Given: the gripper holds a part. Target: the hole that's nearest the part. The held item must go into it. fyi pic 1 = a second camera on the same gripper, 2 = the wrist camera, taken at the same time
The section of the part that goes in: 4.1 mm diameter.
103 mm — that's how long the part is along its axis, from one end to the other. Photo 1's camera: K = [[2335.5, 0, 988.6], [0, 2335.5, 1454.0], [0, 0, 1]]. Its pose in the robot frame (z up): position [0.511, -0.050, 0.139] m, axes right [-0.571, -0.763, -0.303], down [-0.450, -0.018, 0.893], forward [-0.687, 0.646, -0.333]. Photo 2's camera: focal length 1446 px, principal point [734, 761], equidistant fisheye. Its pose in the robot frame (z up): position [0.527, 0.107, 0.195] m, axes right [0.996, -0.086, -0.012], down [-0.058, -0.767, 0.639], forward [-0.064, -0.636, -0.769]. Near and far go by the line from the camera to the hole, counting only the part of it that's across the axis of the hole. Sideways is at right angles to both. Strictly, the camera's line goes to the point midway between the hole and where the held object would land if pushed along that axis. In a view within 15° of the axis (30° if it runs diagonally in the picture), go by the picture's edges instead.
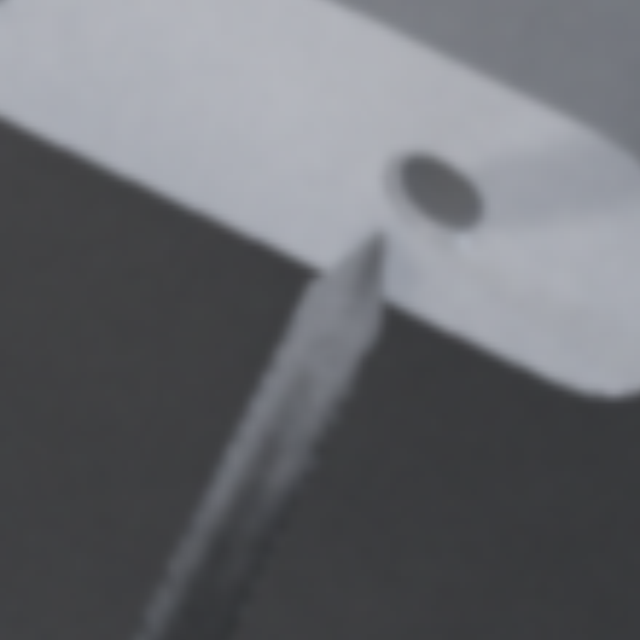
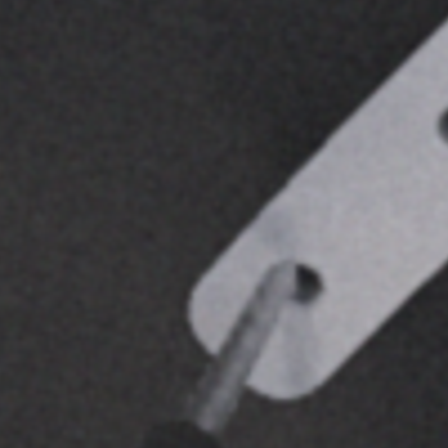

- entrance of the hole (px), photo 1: [436, 202]
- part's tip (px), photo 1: [381, 234]
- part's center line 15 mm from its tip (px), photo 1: [285, 428]
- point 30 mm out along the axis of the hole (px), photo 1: [207, 632]
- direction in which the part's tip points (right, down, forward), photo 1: [0.23, -0.89, 0.40]
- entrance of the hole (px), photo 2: [299, 286]
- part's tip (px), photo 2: [292, 257]
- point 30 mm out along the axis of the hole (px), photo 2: [216, 402]
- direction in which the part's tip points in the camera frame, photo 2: [0.00, -0.71, 0.70]
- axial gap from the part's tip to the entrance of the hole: 1 mm
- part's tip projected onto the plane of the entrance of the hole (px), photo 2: [295, 254]
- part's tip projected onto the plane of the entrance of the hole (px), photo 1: [388, 220]

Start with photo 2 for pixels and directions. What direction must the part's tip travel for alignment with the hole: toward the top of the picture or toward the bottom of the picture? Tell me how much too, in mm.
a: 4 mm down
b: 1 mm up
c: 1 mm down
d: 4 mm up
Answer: a

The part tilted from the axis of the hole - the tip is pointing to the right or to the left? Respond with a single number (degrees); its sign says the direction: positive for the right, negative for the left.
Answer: -0.8

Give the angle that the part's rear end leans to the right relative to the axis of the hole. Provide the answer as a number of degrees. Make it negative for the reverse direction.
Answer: 0.8

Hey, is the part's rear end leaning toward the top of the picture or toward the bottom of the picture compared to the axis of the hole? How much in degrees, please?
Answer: 5.6° down

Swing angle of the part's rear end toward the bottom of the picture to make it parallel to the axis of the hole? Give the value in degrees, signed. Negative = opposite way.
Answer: -5.6
